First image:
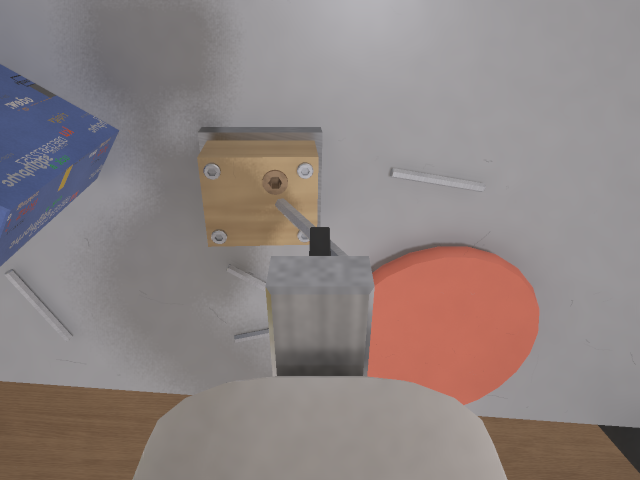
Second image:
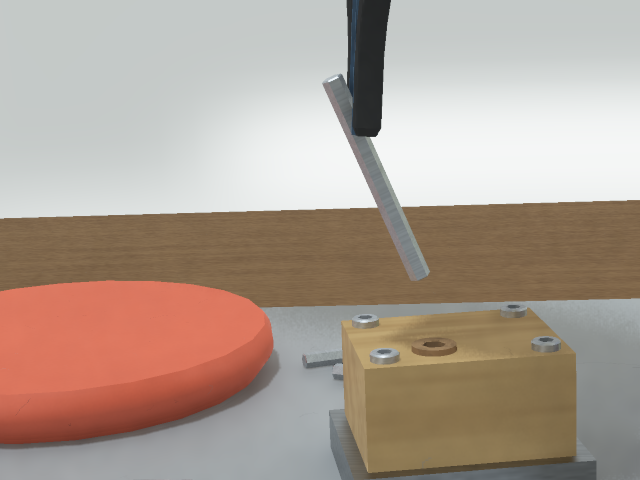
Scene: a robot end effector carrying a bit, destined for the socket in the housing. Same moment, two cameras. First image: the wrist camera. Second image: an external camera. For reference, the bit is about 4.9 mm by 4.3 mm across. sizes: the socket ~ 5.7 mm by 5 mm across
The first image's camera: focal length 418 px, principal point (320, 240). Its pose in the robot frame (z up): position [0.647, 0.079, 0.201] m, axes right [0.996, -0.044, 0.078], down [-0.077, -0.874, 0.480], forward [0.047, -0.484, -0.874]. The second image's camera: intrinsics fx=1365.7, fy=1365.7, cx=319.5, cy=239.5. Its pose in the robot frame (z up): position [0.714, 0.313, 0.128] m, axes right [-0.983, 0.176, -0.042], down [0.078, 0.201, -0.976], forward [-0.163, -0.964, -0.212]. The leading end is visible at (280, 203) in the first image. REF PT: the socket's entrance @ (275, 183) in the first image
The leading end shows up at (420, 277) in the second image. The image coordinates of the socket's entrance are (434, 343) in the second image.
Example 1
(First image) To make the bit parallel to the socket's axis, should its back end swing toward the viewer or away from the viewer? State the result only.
Away

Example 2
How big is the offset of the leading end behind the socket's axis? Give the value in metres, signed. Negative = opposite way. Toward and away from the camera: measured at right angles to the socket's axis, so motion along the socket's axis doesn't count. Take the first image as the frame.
+0.0024

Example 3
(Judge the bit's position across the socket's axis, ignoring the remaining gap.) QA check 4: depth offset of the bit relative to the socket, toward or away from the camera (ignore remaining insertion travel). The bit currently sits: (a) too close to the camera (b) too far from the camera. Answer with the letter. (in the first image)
b

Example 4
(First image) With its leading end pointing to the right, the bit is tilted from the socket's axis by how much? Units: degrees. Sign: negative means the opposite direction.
-22

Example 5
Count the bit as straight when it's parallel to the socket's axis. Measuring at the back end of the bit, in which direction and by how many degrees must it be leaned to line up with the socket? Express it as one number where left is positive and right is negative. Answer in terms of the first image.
+22°
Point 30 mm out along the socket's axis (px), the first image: (273, 213)
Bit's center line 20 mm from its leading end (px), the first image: (301, 223)
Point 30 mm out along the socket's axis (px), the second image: (430, 217)
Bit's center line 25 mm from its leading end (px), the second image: (378, 181)
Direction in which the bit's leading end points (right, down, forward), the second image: [0.41, 0.88, 0.26]
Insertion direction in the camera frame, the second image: [0.04, 0.98, 0.21]
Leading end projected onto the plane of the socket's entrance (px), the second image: (422, 341)
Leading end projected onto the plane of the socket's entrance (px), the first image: (280, 188)

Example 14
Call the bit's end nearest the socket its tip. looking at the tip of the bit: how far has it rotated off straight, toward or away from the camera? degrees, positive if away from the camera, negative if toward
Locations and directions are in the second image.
+6°

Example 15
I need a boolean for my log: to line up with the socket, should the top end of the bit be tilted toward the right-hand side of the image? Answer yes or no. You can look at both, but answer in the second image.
yes

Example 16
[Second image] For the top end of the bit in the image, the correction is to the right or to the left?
right
